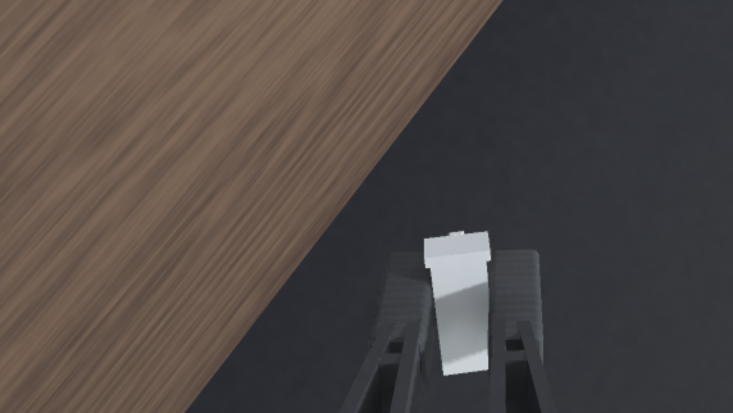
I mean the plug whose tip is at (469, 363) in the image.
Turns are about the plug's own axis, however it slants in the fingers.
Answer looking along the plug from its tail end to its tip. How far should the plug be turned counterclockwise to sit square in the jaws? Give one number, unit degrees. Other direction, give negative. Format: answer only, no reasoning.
-5.8
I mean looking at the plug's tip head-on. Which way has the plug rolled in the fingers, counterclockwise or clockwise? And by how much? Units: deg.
clockwise, 5.8°
